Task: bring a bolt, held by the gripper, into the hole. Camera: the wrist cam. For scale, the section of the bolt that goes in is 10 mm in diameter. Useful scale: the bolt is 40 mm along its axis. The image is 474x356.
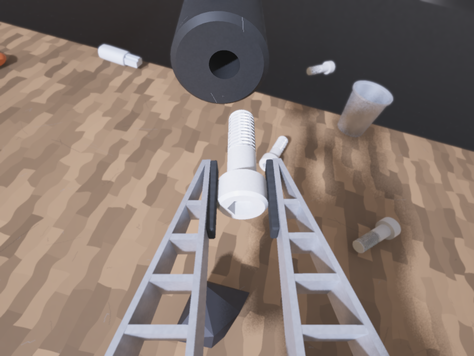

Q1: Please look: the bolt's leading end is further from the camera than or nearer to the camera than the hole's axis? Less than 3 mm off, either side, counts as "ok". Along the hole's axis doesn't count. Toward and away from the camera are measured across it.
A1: Further
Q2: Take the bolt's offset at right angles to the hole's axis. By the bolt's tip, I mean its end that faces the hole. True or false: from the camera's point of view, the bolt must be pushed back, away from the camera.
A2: False
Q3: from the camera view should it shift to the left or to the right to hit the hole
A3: to the left
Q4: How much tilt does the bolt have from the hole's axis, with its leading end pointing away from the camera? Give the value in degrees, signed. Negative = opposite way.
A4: +1
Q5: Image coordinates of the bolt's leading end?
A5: (241, 119)
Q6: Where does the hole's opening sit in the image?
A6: (224, 65)
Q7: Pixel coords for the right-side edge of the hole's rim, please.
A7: (240, 65)
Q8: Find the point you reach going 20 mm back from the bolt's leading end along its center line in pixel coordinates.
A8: (241, 158)
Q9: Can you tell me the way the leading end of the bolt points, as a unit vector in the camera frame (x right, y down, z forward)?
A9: [0.01, -0.79, 0.61]
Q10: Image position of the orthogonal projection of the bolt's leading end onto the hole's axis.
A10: (223, 76)
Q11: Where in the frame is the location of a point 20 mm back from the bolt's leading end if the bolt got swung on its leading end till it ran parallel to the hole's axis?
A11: (242, 159)
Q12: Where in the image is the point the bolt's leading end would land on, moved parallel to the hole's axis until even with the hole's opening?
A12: (241, 108)
